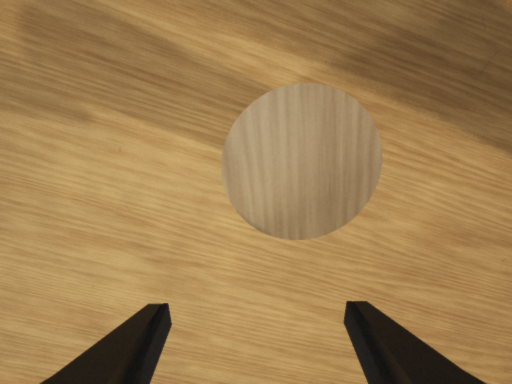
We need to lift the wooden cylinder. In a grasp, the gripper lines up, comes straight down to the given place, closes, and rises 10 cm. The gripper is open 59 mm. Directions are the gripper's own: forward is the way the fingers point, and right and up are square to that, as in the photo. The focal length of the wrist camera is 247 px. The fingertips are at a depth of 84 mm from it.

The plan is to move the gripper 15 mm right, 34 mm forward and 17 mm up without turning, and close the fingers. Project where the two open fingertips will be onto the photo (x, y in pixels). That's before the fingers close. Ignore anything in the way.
(223, 221) and (356, 219)

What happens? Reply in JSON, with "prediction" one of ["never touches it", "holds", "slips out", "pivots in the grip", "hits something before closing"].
{"prediction": "slips out"}

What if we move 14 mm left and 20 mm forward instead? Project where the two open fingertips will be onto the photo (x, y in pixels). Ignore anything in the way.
(152, 275) and (295, 273)

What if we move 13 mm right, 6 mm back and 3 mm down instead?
(205, 336) and (389, 334)

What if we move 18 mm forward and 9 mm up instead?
(182, 259) and (331, 257)

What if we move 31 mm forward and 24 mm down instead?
(197, 299) and (317, 297)
